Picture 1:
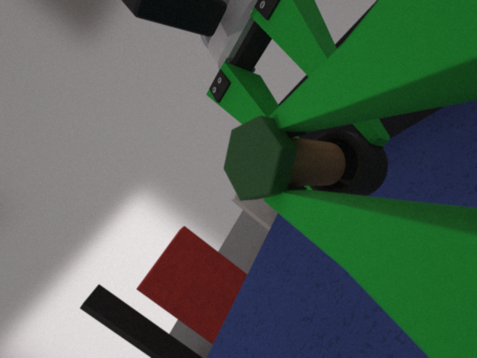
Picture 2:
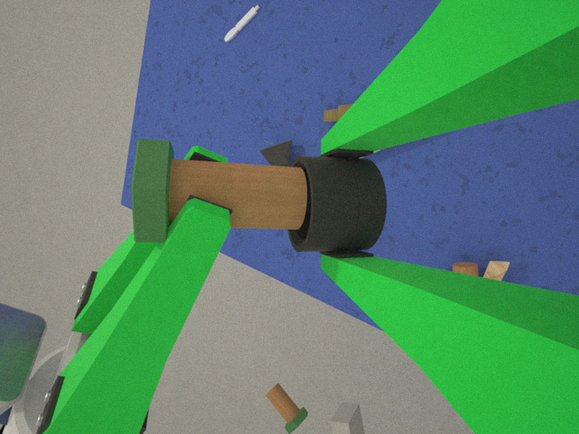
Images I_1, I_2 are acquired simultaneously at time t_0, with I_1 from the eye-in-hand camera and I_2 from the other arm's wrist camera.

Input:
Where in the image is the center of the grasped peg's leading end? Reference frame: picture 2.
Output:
[297, 198]
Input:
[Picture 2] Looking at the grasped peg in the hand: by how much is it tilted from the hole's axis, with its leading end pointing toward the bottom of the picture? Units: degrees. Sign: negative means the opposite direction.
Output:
2
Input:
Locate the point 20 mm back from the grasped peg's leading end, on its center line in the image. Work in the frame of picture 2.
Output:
[235, 195]
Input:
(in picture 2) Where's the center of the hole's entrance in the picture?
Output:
[297, 204]
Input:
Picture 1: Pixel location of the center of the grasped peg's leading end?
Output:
[325, 163]
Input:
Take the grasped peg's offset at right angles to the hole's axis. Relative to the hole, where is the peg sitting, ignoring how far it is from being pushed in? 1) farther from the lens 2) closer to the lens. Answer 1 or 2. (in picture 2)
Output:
2
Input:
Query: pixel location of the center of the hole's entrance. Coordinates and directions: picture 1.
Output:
[330, 163]
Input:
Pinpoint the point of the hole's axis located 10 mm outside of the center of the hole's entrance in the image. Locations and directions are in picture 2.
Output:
[267, 203]
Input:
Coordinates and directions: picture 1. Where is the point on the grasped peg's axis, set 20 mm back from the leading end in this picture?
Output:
[297, 162]
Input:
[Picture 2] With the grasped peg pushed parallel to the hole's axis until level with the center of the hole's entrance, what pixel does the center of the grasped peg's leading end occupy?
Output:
[298, 198]
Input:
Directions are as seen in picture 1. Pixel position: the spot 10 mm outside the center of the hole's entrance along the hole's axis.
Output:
[318, 162]
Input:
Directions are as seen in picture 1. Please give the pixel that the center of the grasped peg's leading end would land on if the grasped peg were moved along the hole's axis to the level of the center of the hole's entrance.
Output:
[326, 163]
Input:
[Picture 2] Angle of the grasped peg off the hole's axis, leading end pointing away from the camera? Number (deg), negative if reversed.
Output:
0
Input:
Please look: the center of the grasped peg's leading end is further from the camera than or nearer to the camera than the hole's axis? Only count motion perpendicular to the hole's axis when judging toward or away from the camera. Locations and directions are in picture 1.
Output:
further
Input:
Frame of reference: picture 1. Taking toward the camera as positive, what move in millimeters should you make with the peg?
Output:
2.3 mm
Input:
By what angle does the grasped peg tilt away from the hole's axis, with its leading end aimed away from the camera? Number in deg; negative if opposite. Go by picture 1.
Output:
-1
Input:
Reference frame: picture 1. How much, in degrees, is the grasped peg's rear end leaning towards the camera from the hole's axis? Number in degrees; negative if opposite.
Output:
-1
